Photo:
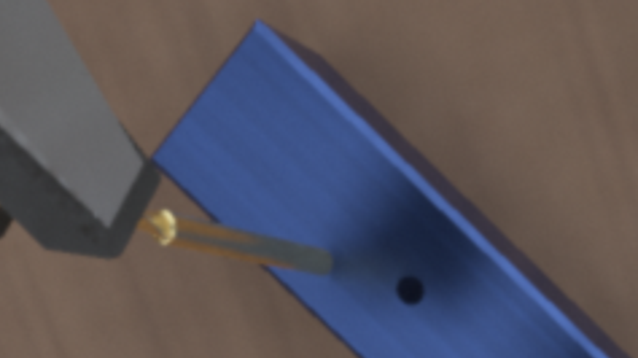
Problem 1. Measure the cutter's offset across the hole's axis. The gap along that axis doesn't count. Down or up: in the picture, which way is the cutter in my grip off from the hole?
up
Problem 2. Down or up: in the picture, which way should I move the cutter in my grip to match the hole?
down
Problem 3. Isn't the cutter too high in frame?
Yes
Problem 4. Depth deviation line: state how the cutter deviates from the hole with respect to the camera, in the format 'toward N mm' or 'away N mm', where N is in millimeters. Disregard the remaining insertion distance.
away 10.1 mm
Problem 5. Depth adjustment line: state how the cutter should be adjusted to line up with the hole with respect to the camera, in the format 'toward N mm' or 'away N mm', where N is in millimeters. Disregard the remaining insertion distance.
toward 10.1 mm
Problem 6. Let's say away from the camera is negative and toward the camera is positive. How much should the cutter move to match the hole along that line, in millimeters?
+10.1 mm
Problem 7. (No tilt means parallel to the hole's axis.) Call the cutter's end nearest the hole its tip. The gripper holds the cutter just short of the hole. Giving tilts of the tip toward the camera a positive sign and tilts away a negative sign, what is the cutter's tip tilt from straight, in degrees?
+10.2°
